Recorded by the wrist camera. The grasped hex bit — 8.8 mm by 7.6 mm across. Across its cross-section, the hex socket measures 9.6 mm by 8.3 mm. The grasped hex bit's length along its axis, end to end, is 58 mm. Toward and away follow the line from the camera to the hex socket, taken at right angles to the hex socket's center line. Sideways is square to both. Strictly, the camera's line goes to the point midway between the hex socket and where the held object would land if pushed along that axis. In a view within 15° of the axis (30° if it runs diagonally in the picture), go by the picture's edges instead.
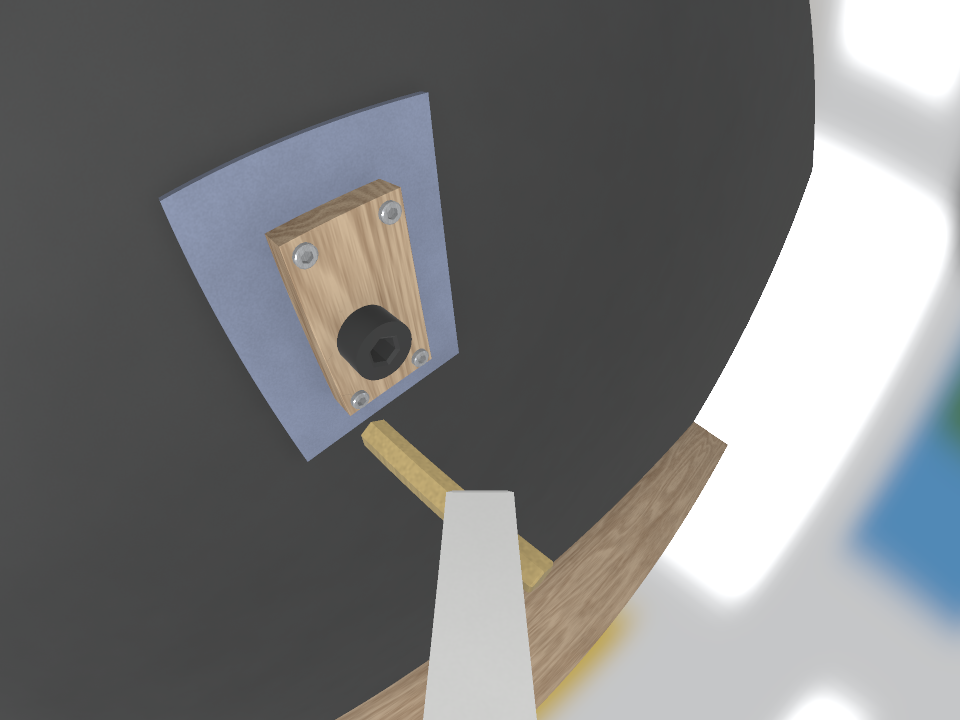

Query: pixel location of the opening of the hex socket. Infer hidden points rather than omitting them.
(384, 351)

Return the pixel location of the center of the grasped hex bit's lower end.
(372, 431)

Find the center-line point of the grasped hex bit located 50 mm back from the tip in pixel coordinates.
(514, 556)

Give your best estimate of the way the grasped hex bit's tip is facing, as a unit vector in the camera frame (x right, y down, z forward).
[-0.72, -0.47, 0.51]

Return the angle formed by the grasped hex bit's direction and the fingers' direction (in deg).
46.1°

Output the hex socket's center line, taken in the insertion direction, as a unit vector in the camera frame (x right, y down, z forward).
[-0.69, -0.50, 0.52]

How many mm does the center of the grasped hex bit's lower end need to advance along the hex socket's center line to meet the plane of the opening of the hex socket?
19.1 mm

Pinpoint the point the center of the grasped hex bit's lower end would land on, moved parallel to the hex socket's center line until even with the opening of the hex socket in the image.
(337, 392)

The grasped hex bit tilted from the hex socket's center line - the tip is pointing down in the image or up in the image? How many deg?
Down, 2.6°

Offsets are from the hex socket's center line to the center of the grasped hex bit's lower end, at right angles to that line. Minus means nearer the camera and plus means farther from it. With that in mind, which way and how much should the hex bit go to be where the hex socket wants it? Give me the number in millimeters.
+2.7 mm

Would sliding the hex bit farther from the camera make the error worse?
No

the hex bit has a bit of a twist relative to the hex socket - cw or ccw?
cw

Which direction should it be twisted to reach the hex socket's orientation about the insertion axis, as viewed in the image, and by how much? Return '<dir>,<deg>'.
counterclockwise,5.4
